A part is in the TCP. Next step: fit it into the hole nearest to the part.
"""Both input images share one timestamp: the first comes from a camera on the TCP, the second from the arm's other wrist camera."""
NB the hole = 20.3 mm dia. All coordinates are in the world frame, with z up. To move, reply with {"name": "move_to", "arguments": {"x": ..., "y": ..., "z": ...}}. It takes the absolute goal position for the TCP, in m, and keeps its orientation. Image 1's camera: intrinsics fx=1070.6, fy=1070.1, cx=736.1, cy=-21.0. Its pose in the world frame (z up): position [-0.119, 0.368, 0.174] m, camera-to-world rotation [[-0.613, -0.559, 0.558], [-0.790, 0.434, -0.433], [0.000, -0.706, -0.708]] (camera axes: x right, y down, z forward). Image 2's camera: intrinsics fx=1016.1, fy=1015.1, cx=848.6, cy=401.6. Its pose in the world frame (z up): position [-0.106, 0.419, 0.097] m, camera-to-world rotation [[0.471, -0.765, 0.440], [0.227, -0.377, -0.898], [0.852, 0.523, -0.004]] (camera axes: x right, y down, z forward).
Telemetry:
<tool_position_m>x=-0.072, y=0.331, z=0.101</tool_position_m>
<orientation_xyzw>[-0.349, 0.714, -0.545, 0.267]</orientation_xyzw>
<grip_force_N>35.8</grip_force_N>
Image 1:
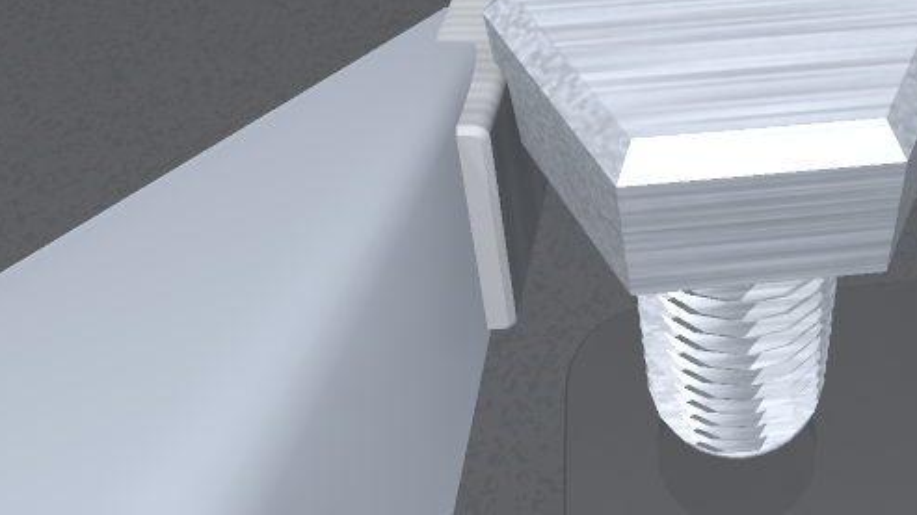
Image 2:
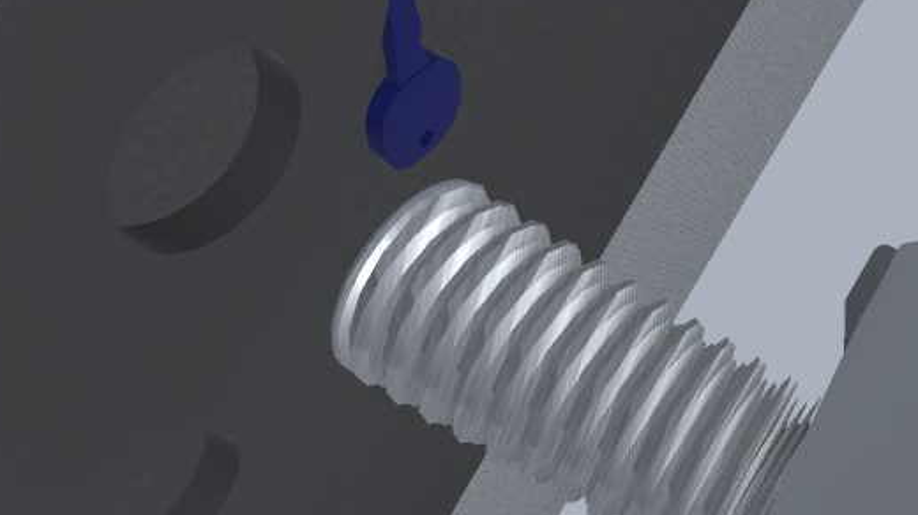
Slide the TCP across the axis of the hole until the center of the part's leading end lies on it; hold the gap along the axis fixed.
{"name": "move_to", "arguments": {"x": -0.072, "y": 0.331, "z": 0.101}}
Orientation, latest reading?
[-0.349, 0.714, -0.545, 0.267]
